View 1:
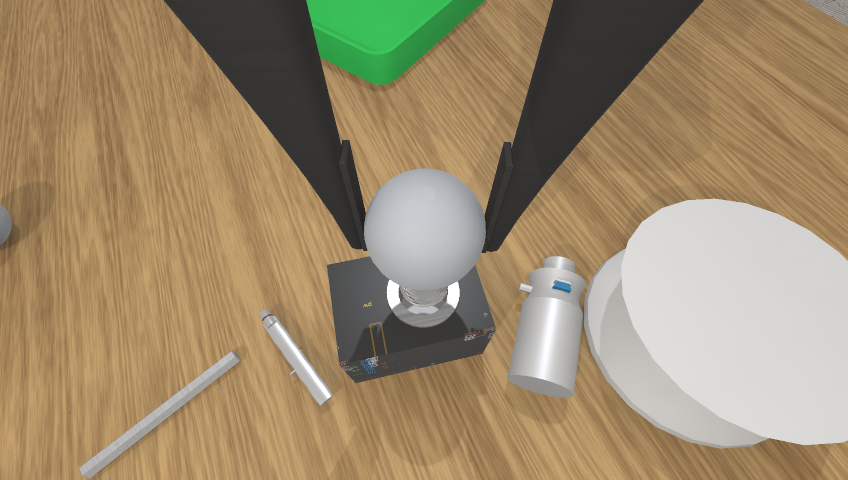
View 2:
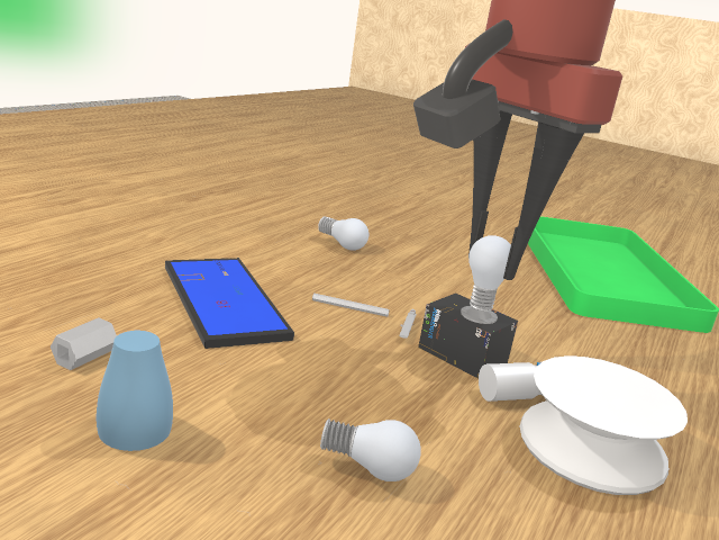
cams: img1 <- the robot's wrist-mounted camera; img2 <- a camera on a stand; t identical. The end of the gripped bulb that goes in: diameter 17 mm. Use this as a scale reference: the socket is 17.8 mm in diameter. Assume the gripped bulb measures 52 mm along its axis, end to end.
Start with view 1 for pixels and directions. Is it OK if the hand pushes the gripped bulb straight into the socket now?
Yes. It's lined up and straight, so push it straight in.
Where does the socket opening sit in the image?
[423, 291]
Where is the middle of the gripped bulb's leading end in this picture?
[423, 284]
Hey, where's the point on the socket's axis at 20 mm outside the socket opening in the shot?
[423, 266]
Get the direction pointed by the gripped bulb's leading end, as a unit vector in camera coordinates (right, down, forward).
[0.01, 0.47, 0.88]
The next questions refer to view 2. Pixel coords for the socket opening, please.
[479, 313]
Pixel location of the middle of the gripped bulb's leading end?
[481, 306]
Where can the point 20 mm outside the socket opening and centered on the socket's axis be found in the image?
[485, 288]
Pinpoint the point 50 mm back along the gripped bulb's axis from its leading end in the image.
[496, 239]
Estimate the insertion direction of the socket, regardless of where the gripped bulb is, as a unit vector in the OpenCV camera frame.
[-0.13, 0.92, 0.37]
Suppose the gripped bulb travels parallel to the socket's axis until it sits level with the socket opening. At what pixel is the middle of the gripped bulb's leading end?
[479, 314]
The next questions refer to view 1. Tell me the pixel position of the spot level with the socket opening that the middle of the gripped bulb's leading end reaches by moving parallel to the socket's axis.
[423, 291]
